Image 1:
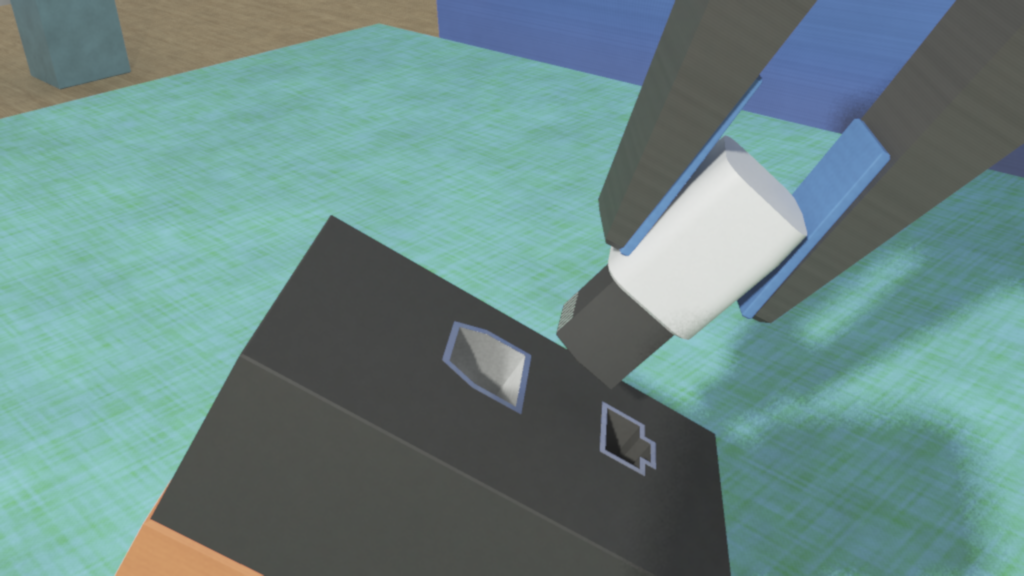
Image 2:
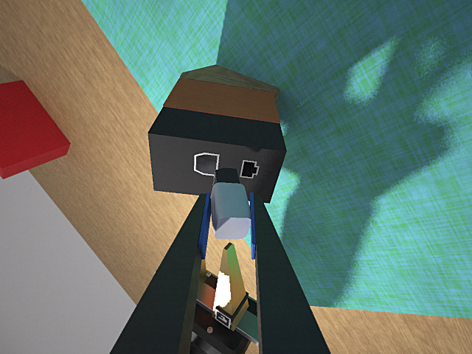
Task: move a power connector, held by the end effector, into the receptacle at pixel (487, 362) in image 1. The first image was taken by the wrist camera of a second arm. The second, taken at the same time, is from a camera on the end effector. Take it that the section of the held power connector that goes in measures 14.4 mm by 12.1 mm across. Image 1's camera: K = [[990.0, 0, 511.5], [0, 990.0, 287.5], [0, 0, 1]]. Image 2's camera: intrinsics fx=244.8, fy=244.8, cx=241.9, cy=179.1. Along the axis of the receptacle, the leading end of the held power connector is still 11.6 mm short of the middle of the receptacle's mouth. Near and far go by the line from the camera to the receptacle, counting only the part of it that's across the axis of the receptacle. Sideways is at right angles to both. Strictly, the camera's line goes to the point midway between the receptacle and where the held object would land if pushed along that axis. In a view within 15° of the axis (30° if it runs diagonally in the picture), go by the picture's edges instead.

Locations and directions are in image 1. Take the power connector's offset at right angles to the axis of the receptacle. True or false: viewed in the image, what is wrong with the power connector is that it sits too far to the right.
True

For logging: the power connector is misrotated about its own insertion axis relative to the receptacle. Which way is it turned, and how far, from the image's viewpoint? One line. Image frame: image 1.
clockwise 4 degrees

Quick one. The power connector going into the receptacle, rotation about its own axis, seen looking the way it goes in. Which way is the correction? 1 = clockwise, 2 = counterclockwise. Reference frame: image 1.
2

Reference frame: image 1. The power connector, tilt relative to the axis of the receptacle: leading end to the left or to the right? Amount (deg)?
Left, 10 degrees

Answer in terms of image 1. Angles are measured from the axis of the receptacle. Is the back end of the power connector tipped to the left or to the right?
right
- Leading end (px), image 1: [586, 343]
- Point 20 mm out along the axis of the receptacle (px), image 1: [551, 272]
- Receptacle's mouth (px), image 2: [206, 164]
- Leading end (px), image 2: [223, 177]
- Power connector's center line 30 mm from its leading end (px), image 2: [230, 215]
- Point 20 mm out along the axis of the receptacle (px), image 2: [202, 185]
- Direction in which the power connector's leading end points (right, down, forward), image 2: [-0.17, -0.65, 0.74]
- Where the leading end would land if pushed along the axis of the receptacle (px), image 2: [225, 165]
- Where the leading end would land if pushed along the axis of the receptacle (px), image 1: [548, 392]
